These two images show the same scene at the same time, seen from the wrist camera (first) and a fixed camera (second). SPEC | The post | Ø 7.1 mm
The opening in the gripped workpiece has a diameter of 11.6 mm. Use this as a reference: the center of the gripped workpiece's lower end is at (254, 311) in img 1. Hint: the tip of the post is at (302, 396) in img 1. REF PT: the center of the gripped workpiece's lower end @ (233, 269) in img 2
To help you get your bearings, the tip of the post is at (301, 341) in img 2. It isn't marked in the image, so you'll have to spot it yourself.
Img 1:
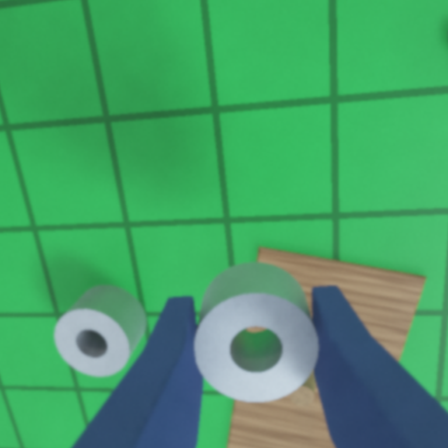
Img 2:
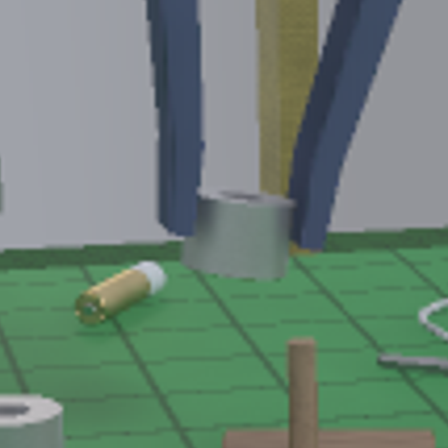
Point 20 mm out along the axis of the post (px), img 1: (299, 446)
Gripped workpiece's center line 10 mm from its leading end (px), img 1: (255, 330)
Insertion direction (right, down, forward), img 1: [0.17, -0.41, 0.90]
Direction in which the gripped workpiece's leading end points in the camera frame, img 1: [0.02, -0.36, 0.93]
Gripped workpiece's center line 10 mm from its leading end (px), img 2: (238, 230)
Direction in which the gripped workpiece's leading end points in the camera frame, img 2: [-0.13, 0.95, 0.30]
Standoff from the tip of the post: 10.7 mm
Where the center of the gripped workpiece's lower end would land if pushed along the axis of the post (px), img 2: (234, 310)
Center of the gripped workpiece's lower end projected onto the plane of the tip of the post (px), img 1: (259, 292)
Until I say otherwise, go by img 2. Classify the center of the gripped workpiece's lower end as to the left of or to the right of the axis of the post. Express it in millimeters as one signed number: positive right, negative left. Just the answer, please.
-16.4
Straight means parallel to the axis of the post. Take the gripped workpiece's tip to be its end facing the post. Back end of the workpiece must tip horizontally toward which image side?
Left
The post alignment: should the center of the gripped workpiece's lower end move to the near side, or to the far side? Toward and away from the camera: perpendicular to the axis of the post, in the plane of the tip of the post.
Near side
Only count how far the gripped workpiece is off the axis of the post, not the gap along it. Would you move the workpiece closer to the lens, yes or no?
Yes
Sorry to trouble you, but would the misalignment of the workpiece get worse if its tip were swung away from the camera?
No
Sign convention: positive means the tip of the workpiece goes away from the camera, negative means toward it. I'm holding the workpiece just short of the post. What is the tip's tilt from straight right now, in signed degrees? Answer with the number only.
-4
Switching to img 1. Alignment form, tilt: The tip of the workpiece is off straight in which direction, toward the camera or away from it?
The tip is off straight by 4° away from the camera.
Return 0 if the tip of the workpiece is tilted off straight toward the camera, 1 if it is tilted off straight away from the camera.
1
